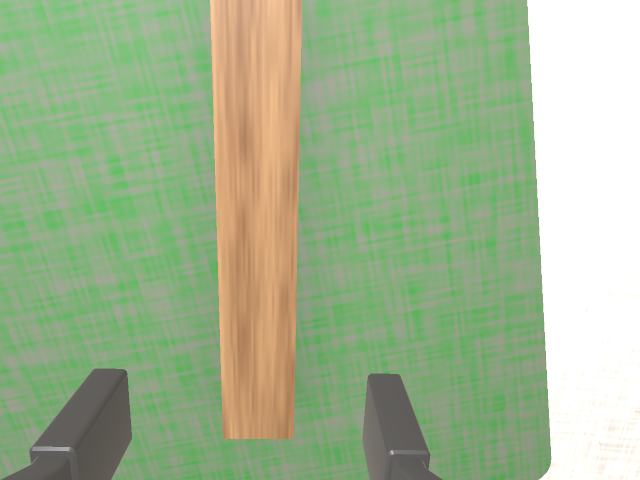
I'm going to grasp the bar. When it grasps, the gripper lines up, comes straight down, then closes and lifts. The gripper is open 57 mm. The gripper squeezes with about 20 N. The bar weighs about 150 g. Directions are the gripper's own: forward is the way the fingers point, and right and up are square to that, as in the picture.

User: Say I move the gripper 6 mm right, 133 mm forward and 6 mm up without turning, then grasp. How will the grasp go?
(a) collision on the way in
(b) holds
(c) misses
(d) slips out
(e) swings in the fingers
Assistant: a

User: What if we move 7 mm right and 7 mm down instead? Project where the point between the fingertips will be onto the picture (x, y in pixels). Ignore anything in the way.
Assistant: (275, 432)

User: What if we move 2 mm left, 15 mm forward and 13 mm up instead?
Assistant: (248, 328)

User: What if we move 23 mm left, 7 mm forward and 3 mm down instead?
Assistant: (163, 397)

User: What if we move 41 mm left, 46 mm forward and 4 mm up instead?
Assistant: (139, 307)
